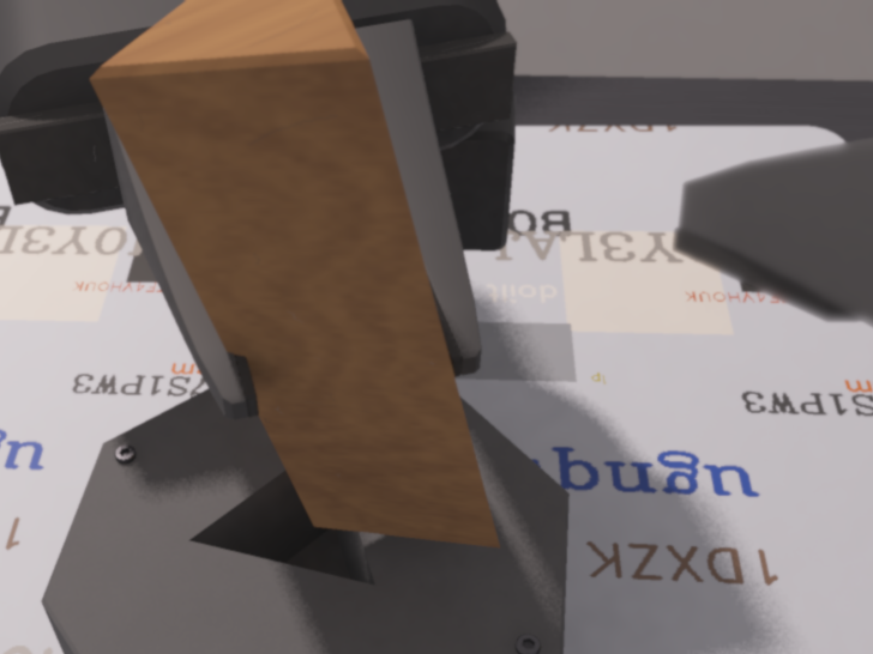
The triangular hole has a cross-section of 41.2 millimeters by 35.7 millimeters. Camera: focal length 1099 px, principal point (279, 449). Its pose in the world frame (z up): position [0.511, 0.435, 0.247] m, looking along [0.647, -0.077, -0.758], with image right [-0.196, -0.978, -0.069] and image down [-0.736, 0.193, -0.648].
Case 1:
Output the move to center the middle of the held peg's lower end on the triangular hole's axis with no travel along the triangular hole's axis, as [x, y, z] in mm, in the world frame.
[8.2, 24.1, 0.0]
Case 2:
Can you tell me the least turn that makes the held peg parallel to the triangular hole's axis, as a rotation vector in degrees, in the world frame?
[13, 0, 0]
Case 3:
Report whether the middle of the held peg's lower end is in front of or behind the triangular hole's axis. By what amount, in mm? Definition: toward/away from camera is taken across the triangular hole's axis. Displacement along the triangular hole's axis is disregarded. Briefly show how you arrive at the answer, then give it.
Leading end at (418, 493), triangular hole at (297, 518)
Gap along the axis ≈ 11.3 mm
Pushed straight in, it lands at (416, 526)
Its miss has a component of 10.2 px toward the viewer
Scale that way ≈ 3.77 px/mm
Offset = 10.2 / 3.77 = 2.7 mm
Answer: In front, 2.7 mm
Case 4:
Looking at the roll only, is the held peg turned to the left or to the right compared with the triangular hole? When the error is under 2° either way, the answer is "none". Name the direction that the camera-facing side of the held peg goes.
none
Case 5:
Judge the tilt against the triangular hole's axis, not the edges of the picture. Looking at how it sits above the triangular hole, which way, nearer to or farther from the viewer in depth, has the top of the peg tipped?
Toward the viewer
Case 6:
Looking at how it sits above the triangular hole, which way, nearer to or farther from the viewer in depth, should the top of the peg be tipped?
Away from the viewer
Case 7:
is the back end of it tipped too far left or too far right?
left
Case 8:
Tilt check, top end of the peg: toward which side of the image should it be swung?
Right
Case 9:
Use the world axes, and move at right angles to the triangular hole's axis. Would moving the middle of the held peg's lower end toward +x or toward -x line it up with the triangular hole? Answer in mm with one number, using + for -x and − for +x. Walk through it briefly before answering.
Move to the right ≈ -25.3 mm, along [-0.22, -0.98, 0.00]
Move away from the viewer ≈ 2.7 mm, along [0.98, -0.22, 0.00]
x: -25.3 × -0.22 + 2.7 × 0.98 = 8.2 mm
Answer: -8.2
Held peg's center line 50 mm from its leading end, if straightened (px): (426, 310)
